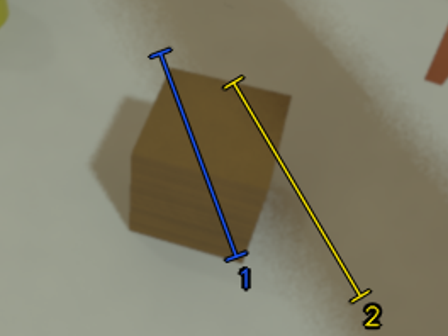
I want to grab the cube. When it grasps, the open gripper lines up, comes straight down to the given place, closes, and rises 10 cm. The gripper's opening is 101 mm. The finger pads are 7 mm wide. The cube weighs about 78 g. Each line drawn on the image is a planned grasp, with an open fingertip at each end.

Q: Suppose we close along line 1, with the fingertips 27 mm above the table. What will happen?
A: It's held firmly, and lifts cleanly.
